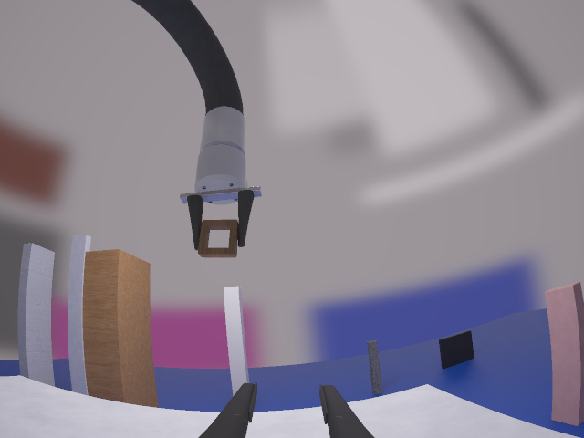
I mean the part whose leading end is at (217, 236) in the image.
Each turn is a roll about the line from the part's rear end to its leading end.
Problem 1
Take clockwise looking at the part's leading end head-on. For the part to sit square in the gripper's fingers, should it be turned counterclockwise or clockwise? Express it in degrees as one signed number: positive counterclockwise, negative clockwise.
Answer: 4.8
